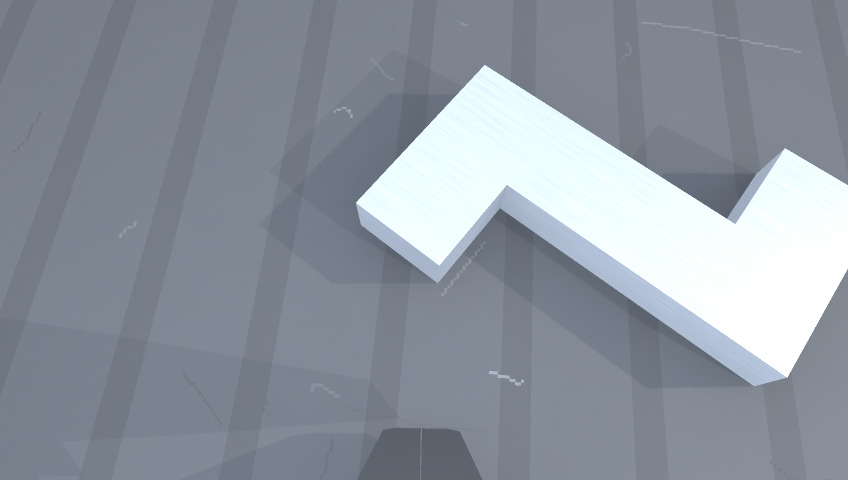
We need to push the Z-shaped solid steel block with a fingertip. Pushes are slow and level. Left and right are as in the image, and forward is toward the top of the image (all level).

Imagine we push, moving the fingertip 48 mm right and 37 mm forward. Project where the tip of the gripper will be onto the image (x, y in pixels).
(666, 237)

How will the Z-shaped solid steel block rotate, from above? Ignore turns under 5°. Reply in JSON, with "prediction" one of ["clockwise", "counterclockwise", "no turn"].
{"prediction": "counterclockwise"}

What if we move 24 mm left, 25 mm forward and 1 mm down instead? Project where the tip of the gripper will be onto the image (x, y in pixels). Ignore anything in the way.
(293, 299)

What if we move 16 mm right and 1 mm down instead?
(510, 436)

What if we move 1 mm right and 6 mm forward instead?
(426, 402)
